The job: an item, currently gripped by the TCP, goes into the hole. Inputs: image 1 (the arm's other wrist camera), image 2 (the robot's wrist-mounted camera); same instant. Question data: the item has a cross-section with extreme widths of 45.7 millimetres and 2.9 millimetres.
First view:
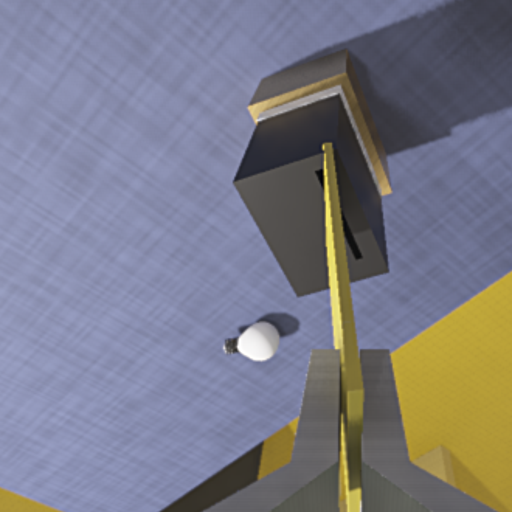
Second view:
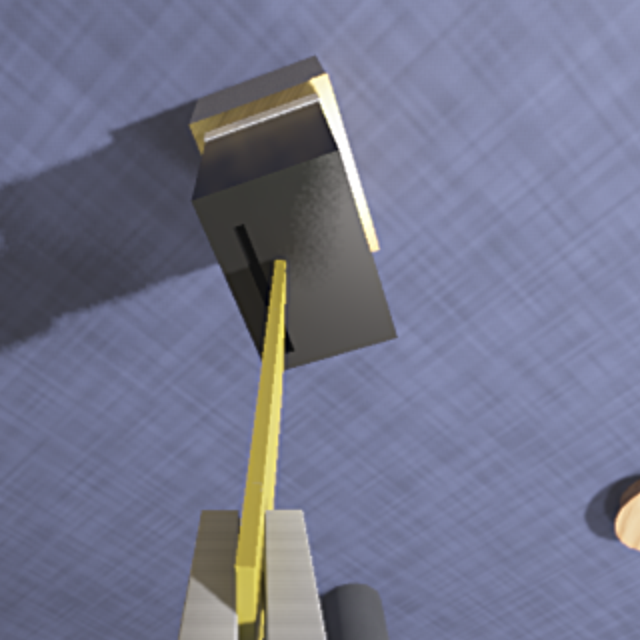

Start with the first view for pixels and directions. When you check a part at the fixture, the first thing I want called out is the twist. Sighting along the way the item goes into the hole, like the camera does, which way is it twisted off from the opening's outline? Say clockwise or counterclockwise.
clockwise

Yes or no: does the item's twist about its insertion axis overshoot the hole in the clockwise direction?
Yes

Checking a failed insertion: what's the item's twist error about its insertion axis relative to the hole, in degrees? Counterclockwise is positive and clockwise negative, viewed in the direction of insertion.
-20°

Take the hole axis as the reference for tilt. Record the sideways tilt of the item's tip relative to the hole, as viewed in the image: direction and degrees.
Left, 5°

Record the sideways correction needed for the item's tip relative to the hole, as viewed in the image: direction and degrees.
Right, 5°

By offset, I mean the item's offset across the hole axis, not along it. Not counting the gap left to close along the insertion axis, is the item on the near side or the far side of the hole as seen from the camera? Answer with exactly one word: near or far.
near

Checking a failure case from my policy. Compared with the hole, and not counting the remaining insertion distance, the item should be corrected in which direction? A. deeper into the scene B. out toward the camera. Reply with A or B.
A

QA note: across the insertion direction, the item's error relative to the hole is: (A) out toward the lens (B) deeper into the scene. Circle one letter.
A

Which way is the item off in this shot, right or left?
It's off to the left.

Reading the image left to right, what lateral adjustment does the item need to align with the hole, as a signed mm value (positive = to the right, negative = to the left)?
+5 mm

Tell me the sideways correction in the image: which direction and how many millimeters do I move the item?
Right, 5 mm
